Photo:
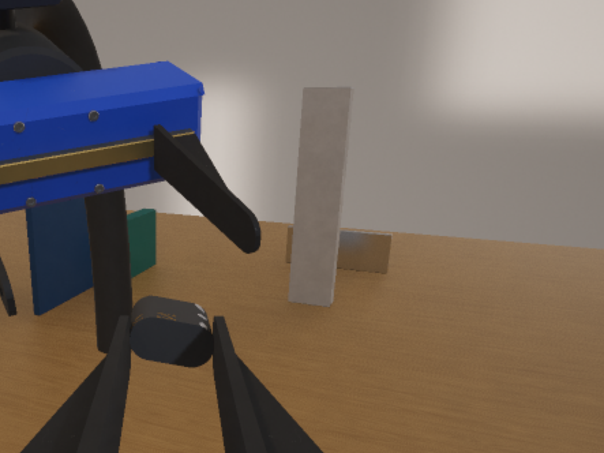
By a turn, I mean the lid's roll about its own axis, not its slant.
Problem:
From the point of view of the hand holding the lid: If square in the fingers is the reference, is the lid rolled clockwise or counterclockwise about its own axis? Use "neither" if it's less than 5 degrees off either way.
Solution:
clockwise
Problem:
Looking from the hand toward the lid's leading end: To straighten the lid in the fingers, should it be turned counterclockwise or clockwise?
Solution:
counterclockwise
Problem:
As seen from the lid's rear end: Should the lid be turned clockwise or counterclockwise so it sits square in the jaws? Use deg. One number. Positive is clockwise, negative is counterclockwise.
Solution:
-12
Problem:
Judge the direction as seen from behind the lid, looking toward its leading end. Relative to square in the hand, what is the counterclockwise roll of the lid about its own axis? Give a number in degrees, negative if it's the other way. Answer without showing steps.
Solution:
-12
